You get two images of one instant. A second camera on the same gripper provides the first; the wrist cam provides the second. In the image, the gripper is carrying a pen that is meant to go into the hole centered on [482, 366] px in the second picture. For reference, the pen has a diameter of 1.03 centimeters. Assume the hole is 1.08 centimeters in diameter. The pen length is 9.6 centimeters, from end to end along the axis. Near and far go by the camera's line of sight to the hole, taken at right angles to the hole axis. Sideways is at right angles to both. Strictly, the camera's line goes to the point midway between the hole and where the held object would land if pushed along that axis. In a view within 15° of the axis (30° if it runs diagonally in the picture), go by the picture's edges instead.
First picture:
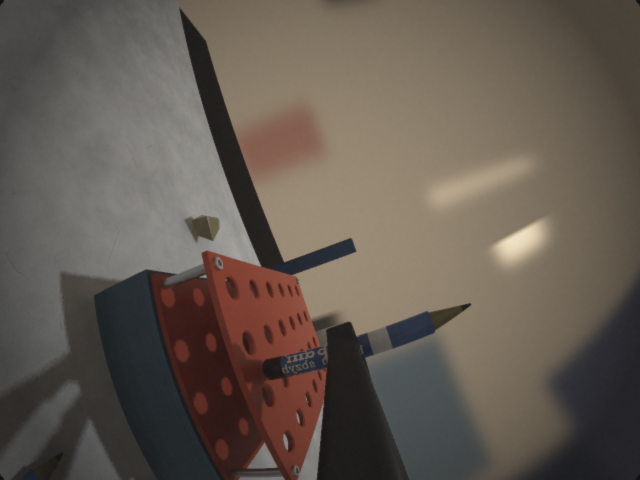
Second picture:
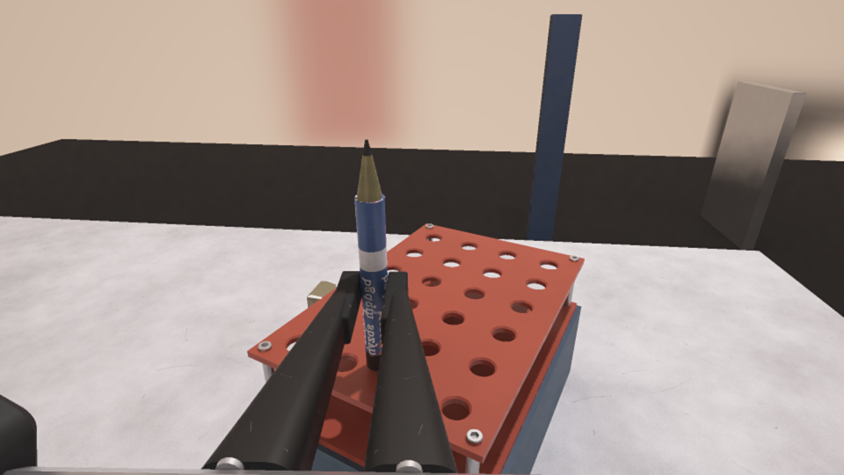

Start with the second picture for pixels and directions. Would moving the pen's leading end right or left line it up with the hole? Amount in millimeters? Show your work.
Leading end at (378, 364), hole at (482, 366)
Gap along the axis ≈ 1.7 mm
Pushed straight in, it lands at (378, 367)
Its miss has a component of 103.5 px left
Scale that way ≈ 2.36 px/mm
Offset = 103.5 / 2.36 = 43.9 mm
Final answer: 43.9 mm right
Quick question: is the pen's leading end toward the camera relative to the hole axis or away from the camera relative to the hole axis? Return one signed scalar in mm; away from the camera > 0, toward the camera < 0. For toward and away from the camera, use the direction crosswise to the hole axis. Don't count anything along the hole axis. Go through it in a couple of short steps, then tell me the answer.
The second picture: leading end at (378, 364), hole at (482, 366)
The first picture: leading end at (266, 370), hole at (300, 417)
Let g be the gap along the axis, d the offset away from the second picture's camera, and s the offset to the right in the second picture
s ≈ -43.9 mm
In the second picture it looks -3.9 mm out along the axis: 0.77 g + 0.64 d + 0.09 s = -3.9
In the first picture it looks -25.0 mm across the axis (down is positive): -0.8 d + 0.6 s = -25.0
Solving: g = 1.5 mm, d = -1.7 mm
Final answer: -1.7
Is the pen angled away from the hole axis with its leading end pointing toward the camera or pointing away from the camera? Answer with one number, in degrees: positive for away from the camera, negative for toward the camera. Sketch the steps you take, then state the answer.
Leading end at (378, 364)
50 mm back along its center line: (373, 262)
If it were straight, that would be at (374, 258)
The difference has a component of 3.2 px toward the camera
At about 1.29 px/mm, that's 3.2 / 1.29 = 2.5 mm
Its rear end leans asin(2.5 / 50) = 3° that way, so its leading end points away from the camera
Final answer: 3
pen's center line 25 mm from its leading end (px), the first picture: (317, 359)
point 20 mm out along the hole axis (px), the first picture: (334, 410)
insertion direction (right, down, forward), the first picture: [-0.94, 0.35, 0.06]
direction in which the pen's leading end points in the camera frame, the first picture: [-0.94, 0.33, 0.11]
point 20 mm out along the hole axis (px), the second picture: (485, 327)
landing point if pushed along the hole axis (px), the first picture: (263, 370)
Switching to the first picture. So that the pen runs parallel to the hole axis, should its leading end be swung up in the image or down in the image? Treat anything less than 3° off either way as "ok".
ok
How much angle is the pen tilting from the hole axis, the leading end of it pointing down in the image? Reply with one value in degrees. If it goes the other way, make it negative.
-2
